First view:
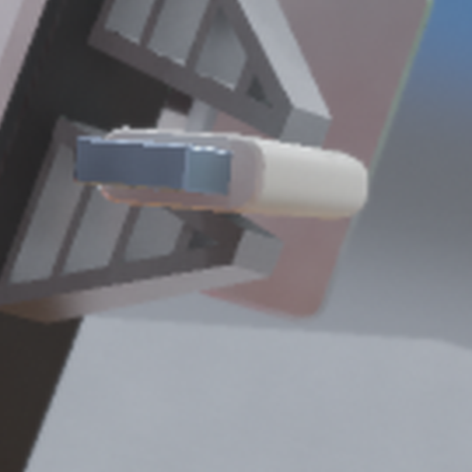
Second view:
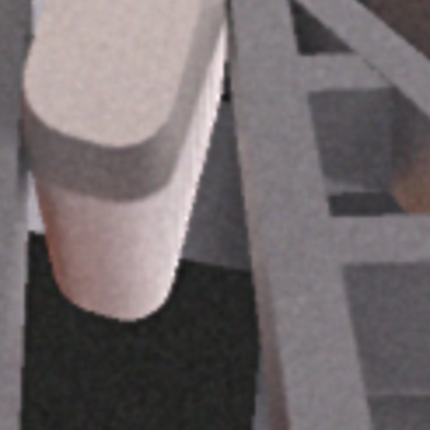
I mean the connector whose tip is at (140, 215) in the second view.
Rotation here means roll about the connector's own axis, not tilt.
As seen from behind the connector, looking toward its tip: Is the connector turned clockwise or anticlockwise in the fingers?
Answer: Clockwise

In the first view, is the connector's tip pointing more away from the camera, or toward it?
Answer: Toward

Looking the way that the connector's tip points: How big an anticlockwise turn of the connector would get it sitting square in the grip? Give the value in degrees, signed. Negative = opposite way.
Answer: 18

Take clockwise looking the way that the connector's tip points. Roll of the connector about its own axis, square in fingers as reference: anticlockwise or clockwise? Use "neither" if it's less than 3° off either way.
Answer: Clockwise

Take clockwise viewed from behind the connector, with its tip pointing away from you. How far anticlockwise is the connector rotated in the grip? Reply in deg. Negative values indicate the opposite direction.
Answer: -18
